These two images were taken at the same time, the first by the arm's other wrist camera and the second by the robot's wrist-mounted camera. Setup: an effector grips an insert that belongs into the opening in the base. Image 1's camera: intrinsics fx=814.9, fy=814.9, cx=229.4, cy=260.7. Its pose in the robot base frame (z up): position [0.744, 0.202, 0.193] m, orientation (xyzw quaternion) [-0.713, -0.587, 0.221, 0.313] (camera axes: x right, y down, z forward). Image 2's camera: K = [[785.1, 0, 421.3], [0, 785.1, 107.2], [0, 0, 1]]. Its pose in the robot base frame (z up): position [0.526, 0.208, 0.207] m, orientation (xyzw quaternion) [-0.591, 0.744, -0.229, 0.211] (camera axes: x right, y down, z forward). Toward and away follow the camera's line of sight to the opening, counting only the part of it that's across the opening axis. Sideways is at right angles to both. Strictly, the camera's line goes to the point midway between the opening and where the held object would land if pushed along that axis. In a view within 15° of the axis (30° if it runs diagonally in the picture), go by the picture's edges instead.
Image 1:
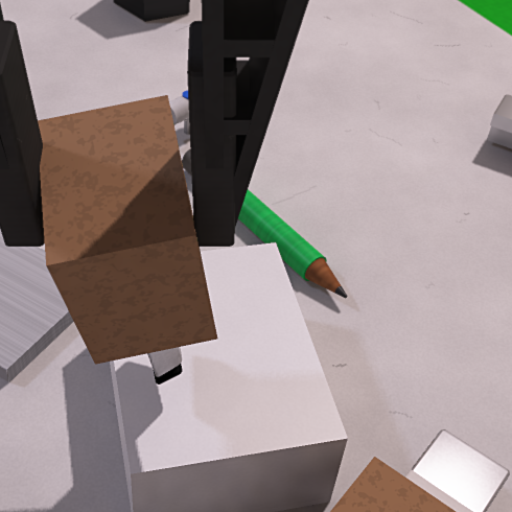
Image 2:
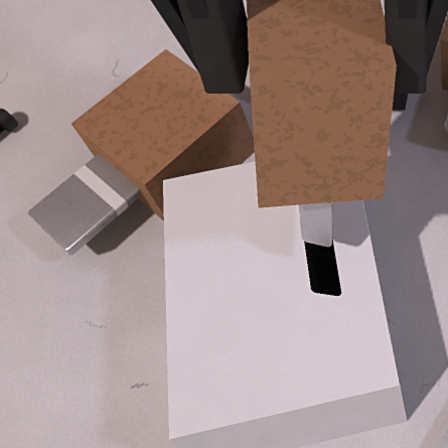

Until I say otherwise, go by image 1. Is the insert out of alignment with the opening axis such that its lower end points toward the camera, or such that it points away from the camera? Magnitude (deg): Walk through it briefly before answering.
Lower end at (164, 339)
50 mm back along its center line: (123, 210)
If it were straight, that would be at (163, 175)
The difference has a component of 30.0 px toward the camera
At about 3.4 px/mm, that's 30.0 / 3.4 = 8.8 mm
Its back end leans asin(8.8 / 50) = 10° that way, so its lower end points away from the camera
Answer: away, 10 degrees
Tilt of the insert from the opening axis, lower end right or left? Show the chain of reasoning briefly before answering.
Lower end at (164, 339)
50 mm back along its center line: (123, 210)
If it were straight, that would be at (163, 175)
The difference has a component of 40.1 px left
At about 5.27 px/mm, that's 40.1 / 5.27 = 7.6 mm
Its back end leans asin(7.6 / 50) = 9° that way, so its lower end points right
Answer: right
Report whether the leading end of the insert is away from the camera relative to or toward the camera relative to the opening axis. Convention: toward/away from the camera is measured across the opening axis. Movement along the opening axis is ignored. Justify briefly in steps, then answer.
Image 1: lower end at (164, 339), opening at (163, 351)
Image 2: lower end at (313, 216), opening at (321, 260)
Let g be the gap along the axis, d the offset away from image 1's camera, and s the offset to the right in image 1
s ≈ 0.2 mm
In image 1 it looks 2.8 mm out along the axis: 0.62 g + 0.78 d = 2.8
In image 2 it looks 10.6 mm out along the axis: 0.45 g - 0.85 d + 0.27 s = 10.6
Solving: g = 12.1 mm, d = -6.0 mm
Answer: toward
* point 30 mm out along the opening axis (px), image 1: (163, 268)
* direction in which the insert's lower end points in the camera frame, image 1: [0.09, 0.56, 0.82]
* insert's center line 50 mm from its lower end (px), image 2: (315, 54)
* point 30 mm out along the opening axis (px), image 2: (301, 200)
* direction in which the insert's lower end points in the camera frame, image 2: [-0.10, 0.73, 0.68]
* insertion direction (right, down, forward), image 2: [0.04, 0.59, 0.81]
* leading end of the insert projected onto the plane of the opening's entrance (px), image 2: (321, 238)
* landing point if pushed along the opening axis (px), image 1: (164, 370)
